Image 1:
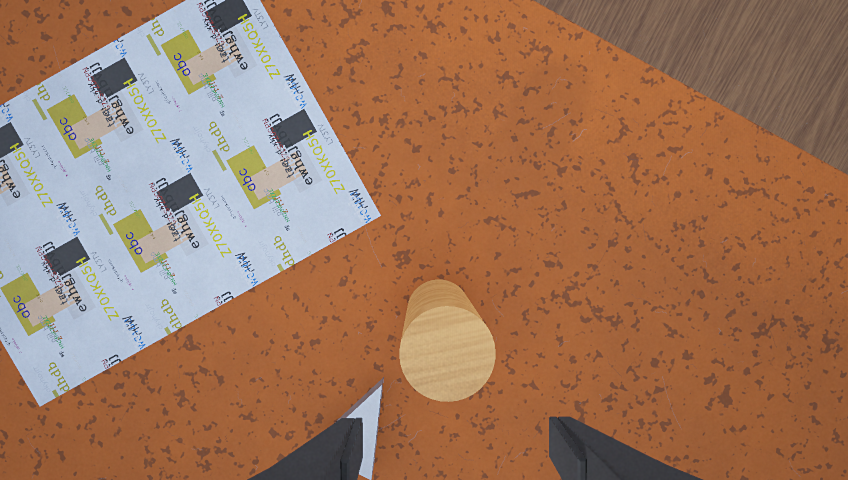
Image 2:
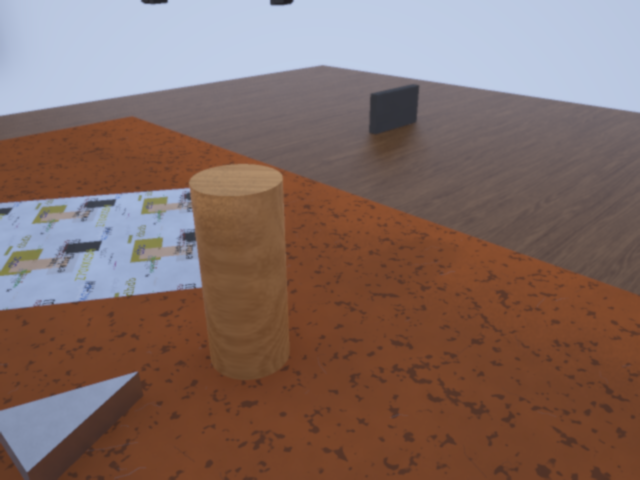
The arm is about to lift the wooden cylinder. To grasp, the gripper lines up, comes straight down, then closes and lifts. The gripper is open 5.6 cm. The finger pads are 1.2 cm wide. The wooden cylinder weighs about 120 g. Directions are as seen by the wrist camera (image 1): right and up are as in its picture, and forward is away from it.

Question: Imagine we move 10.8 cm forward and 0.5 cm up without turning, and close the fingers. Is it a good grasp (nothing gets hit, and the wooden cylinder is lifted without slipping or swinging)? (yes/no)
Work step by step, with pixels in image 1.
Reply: Open fingertips: (391, 337) and (492, 337)
Their height above the table: 8.7 cm
Way in: clear.
The fingers overlap it by 2.5 cm from their tips.
Width at the pads: 4.7 cm
Once gripped, the pads press on it head-on.
Weight: about 120 g
Center of mass: (442, 327), 0.2 cm horizontally from the middle of where it's gripped
The pads can hold that.
Answer: yes

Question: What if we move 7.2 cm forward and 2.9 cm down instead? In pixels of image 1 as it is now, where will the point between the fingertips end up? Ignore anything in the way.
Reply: (444, 428)

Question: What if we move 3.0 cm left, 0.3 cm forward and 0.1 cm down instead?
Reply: (356, 435)

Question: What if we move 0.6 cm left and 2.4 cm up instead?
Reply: (434, 357)
